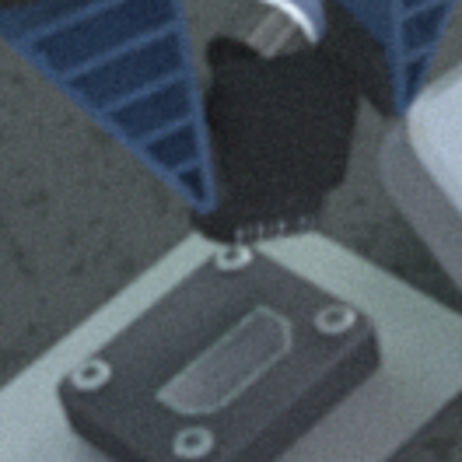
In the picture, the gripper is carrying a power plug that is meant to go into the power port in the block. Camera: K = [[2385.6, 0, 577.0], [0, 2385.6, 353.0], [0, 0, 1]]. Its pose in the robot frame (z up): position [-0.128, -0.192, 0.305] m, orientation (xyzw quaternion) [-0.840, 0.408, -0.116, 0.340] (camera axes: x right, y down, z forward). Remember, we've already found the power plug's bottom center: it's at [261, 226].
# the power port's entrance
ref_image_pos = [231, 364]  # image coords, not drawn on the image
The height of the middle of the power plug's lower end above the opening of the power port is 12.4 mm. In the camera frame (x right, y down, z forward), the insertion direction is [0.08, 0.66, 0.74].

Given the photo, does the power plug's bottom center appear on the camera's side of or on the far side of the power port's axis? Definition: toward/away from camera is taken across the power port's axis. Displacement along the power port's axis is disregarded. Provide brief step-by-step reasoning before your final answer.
Bottom at [261, 226], power port at [231, 364]
Gap along the axis ≈ 12.4 mm
Pushed straight in, it lands at [274, 277]
Its miss has a component of 73.1 px away from the camera
Scale that way ≈ 4.23 px/mm
Offset = 73.1 / 4.23 = 17.3 mm
Answer: Far side
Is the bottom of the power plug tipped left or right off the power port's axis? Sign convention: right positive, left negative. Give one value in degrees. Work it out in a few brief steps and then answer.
Bottom at [261, 226]
30 mm back along its center line: [287, 74]
If it were straight, that would be at [227, 93]
The difference has a component of 63.6 px right
At about 6.28 px/mm, that's 63.6 / 6.28 = 10.1 mm
Its rear end leans asin(10.1 / 30) = 20° that way, so its bottom points left
Answer: -20
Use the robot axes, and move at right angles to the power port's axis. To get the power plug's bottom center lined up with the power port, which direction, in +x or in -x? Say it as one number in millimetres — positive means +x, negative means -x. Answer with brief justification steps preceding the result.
Move right ≈ -10.8 mm, along [0.83, -0.56, 0.00]
Move away from the camera ≈ -17.3 mm, along [0.56, 0.83, 0.00]
x: -10.8 × 0.83 + -17.3 × 0.56 = -18.7 mm
Answer: -18.7
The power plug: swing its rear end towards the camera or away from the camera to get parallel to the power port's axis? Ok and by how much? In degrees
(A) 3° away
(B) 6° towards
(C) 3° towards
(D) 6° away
B
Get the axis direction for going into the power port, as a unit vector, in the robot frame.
[0.00, 0.00, -1.00]
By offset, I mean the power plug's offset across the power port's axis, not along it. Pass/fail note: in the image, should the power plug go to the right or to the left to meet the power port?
To the left
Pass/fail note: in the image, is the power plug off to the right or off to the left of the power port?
Off to the right
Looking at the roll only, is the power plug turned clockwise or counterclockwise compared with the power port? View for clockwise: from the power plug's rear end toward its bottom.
Clockwise
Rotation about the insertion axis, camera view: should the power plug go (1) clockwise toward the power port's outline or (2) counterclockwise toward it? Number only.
2
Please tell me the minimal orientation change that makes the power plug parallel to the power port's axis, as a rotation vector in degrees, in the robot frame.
[-6, -20, 0]
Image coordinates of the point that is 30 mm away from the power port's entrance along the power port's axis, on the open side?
[195, 238]
